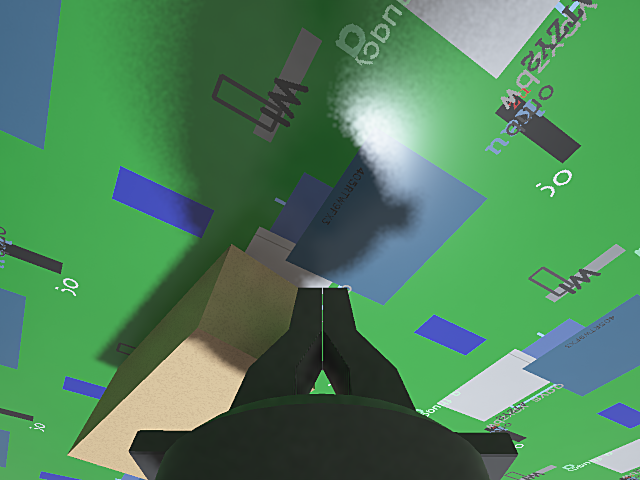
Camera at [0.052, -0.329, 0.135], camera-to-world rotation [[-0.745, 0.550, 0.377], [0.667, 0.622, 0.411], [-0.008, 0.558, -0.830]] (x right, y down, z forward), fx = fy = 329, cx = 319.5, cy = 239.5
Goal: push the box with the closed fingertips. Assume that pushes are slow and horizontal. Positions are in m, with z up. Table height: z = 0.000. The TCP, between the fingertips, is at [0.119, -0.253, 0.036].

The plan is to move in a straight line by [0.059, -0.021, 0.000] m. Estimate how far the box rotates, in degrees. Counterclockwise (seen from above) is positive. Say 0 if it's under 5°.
17

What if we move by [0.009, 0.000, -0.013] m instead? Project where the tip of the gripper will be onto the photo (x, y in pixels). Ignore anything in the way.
[308, 296]

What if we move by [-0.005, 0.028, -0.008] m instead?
[369, 321]

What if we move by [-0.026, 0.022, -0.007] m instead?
[400, 295]
